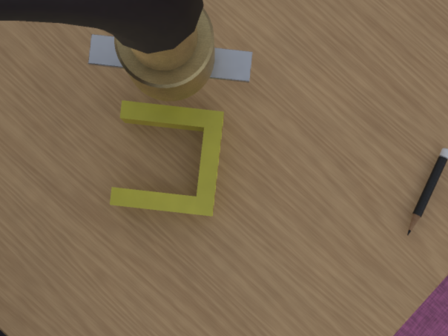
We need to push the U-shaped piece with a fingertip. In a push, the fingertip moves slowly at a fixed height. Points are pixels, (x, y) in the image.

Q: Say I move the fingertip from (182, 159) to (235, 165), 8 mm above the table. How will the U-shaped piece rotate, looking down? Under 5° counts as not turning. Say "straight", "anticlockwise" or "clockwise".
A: straight
